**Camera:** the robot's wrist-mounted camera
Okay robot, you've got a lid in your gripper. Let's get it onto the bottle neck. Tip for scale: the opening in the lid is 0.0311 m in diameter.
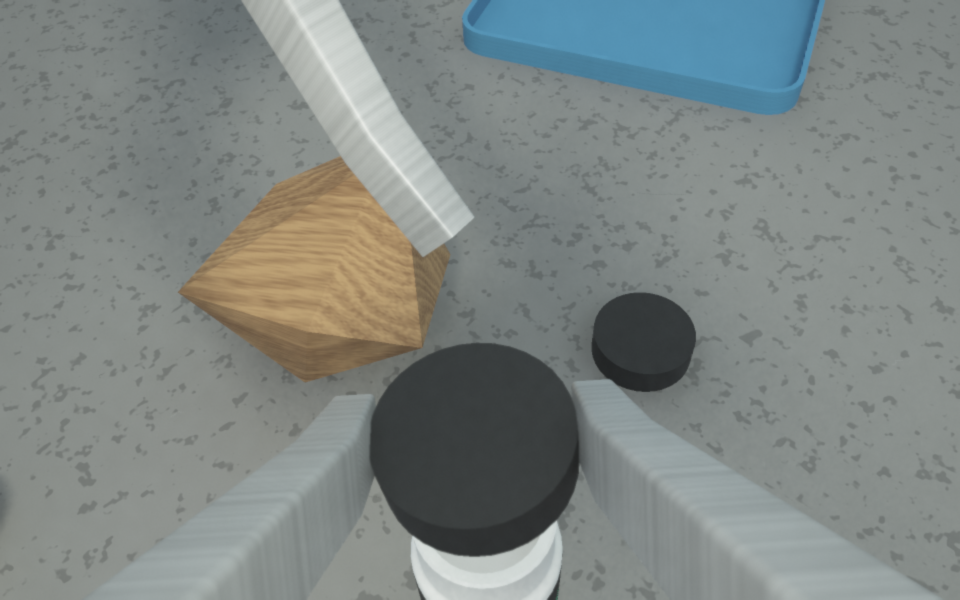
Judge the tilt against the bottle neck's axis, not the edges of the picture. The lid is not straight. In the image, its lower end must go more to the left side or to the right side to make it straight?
left
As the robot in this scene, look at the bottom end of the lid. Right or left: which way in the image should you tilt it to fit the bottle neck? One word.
left
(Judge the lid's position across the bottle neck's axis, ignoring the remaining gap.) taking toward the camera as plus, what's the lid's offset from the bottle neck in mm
+2.2 mm
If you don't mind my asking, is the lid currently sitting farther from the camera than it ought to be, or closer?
closer
